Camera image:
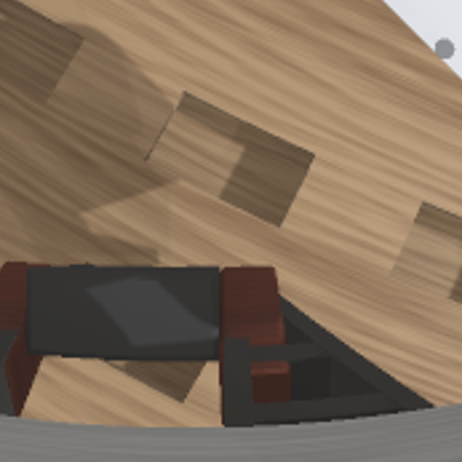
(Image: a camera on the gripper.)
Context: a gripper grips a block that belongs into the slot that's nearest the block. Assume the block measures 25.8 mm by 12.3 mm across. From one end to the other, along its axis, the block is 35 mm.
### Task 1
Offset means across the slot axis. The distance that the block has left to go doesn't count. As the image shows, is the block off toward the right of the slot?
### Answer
Yes

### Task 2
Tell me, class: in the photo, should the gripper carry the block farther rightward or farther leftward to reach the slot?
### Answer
It should carry it farther leftward.

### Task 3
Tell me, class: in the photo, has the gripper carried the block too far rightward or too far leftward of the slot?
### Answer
It has carried it too far rightward.

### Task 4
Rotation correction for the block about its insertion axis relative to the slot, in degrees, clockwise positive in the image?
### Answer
+29

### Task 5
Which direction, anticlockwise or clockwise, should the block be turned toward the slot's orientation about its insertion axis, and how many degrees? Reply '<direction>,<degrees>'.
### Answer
clockwise,29

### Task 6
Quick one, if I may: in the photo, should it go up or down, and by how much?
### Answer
Down, 8.1 mm

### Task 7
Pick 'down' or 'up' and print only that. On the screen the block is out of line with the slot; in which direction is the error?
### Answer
up
